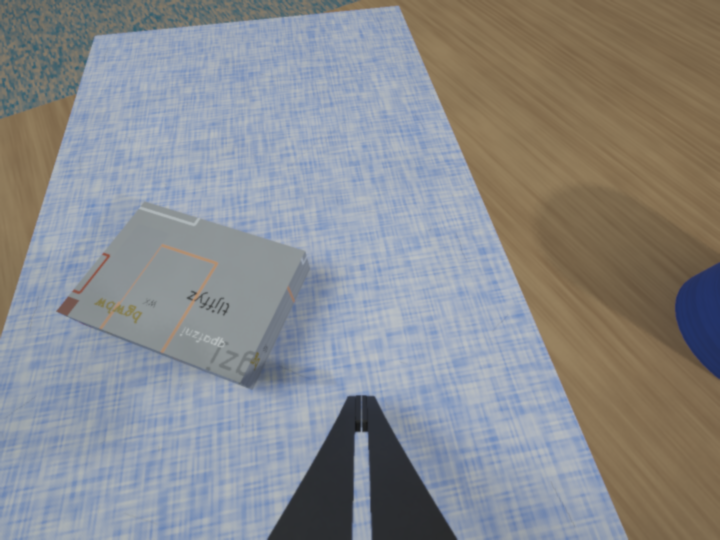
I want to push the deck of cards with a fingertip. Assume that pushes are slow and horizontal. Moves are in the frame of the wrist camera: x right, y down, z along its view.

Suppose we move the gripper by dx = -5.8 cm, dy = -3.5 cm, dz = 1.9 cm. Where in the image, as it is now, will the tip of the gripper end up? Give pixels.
(231, 305)

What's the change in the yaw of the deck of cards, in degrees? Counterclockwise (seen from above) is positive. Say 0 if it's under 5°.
0
